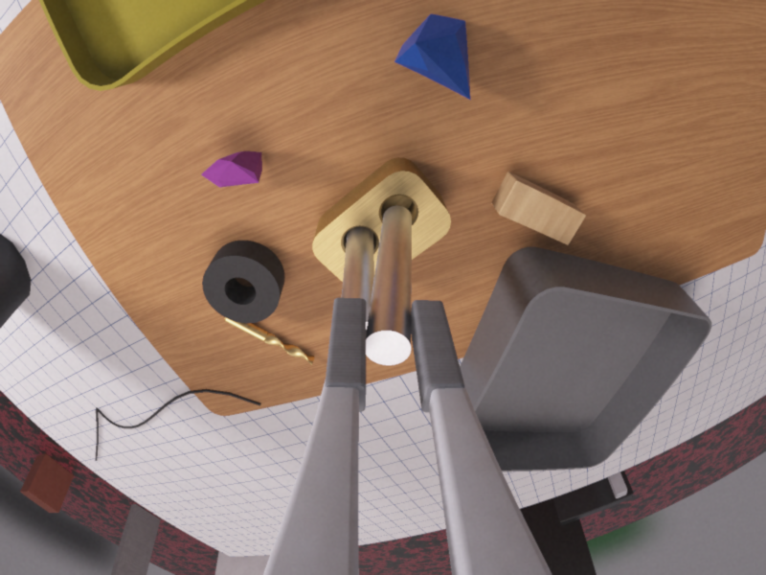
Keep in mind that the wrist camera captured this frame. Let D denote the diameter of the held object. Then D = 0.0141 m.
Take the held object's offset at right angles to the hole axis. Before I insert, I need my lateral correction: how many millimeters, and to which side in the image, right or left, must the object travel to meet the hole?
1 mm, right
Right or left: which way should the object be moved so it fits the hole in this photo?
right
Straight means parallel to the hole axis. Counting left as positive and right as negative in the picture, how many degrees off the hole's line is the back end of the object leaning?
5.5°
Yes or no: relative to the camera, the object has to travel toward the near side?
Yes
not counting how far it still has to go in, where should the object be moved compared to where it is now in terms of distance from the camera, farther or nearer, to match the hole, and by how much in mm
nearer, 1 mm
